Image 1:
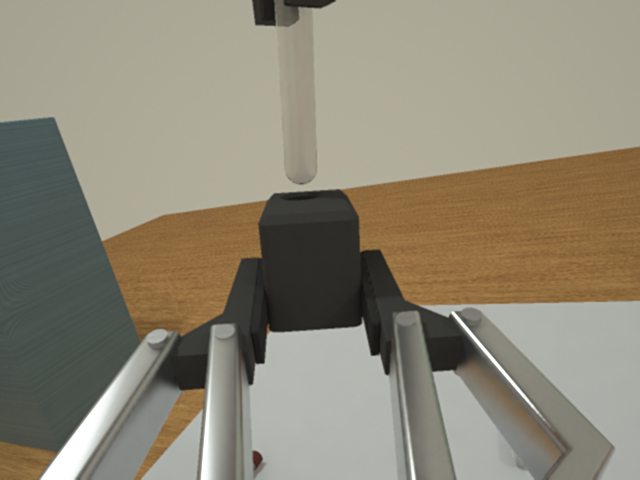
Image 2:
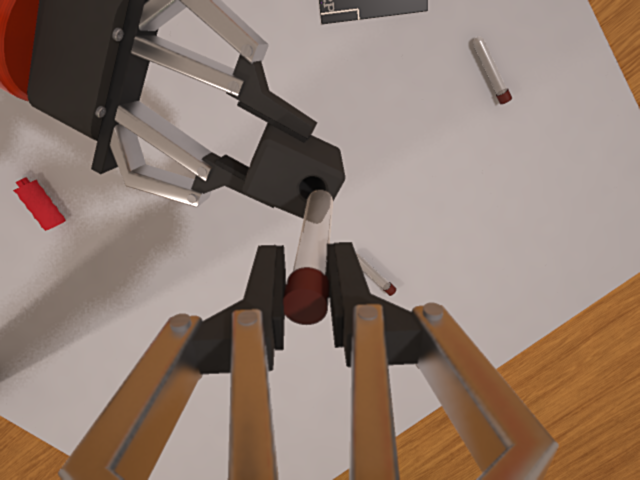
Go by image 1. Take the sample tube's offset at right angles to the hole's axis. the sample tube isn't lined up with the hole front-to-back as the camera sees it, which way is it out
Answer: back, away from the camera
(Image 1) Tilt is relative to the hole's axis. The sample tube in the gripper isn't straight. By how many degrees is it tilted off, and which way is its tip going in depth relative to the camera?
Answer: 4.9°, tip away from the camera
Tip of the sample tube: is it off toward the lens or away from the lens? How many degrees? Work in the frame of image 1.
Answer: Away from the lens, 4.9°
